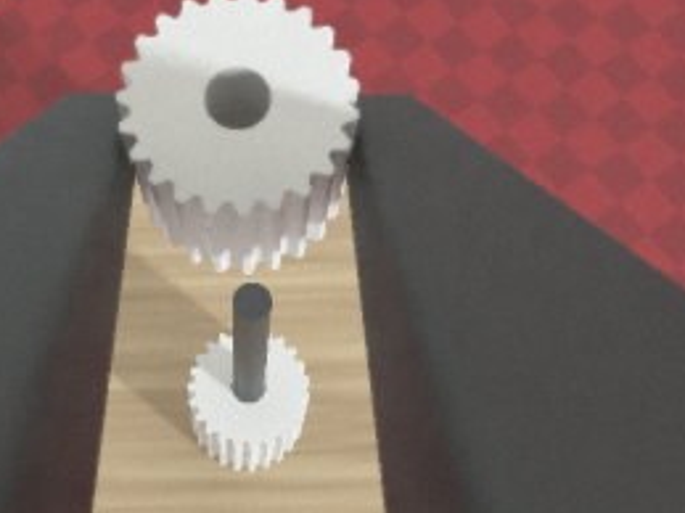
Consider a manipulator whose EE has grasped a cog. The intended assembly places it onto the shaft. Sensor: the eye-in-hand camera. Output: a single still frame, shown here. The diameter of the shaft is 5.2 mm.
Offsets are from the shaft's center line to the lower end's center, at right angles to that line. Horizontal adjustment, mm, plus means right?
1.5 mm

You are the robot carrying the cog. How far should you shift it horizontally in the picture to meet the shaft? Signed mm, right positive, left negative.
+1.5 mm

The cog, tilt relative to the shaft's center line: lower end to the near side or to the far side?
far side

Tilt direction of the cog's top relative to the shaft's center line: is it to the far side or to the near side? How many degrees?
6 degrees to the near side

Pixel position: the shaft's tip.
x=252, y=301

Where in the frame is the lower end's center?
x=242, y=174

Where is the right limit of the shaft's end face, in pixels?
x=272, y=302

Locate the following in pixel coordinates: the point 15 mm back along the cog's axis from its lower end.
x=239, y=124

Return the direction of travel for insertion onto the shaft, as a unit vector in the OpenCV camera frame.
[0.00, 0.44, 0.90]

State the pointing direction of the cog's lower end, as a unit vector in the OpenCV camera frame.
[0.02, 0.35, 0.94]

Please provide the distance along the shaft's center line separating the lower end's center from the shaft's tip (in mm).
43.2

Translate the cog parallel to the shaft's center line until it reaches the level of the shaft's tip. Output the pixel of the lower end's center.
x=240, y=303
